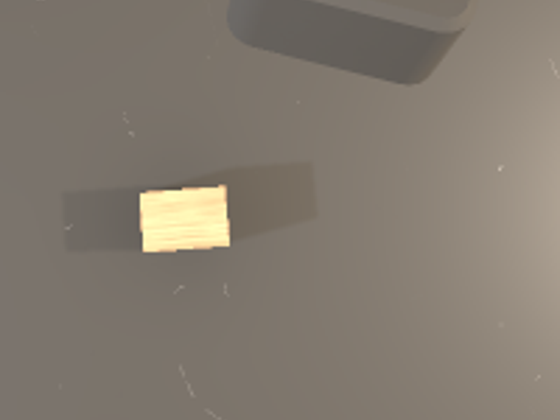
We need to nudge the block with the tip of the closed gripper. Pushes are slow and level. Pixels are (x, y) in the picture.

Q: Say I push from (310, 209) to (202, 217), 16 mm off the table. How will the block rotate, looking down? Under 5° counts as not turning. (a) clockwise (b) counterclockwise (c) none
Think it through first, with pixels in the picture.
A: In the picture, it goes mostly left.
The center of mass is at (183, 218).
The push's line passes through the center of mass.
Pushing left, through the center of mass, slides it with almost no turn.
Answer: c
